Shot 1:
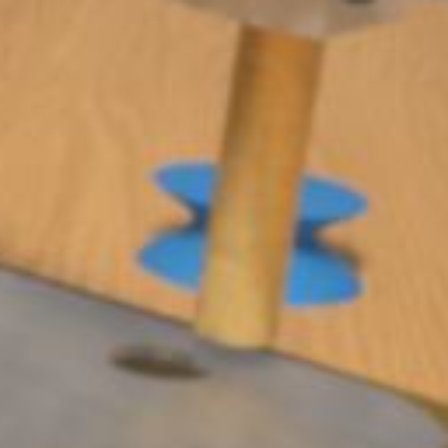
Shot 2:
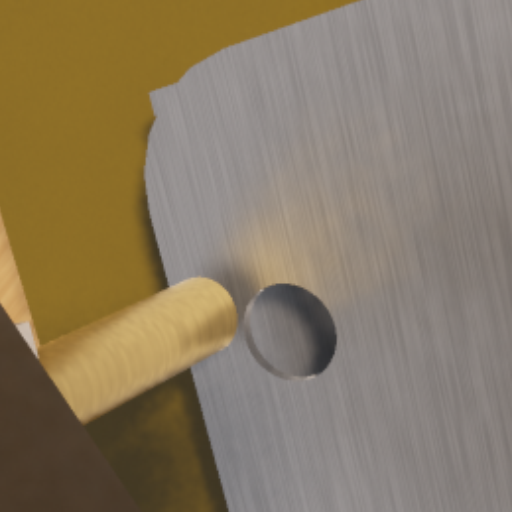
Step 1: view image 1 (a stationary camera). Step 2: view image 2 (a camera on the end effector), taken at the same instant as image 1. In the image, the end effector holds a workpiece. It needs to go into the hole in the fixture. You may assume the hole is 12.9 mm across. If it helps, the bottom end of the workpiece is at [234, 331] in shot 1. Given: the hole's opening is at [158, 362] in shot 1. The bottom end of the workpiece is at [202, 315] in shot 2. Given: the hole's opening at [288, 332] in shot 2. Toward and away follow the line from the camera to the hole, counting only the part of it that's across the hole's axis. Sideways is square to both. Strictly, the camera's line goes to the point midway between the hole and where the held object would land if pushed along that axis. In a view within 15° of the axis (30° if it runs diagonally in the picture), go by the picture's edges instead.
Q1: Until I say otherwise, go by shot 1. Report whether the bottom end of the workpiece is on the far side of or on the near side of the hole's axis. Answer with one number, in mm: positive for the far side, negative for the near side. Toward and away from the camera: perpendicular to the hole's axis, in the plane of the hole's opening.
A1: 5.9
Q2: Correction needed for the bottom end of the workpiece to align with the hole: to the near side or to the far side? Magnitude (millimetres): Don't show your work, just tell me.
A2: 5.9 mm to the near side
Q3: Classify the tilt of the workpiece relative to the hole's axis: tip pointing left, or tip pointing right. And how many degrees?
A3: 1.0° left
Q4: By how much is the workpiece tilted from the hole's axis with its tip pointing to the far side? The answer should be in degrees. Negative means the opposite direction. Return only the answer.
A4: 2.2
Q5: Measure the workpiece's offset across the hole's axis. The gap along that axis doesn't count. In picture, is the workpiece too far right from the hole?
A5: Yes
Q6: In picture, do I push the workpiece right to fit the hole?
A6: No
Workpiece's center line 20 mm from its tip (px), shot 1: [258, 182]
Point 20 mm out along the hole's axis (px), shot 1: [178, 210]
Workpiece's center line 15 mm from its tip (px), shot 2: [135, 349]
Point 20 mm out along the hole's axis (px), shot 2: [199, 387]
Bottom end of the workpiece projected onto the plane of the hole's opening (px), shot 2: [218, 306]
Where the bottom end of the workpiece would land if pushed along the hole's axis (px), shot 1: [231, 359]
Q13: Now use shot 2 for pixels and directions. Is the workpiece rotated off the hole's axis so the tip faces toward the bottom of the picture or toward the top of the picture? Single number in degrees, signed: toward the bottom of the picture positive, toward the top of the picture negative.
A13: 1.3
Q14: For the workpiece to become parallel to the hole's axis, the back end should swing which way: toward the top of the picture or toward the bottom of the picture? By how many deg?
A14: 1.3° down
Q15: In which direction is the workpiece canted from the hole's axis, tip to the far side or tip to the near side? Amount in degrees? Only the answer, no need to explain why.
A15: 2.0° to the far side
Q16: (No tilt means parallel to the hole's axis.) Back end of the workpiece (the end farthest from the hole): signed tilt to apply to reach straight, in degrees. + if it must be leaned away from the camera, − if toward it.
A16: 2.0°
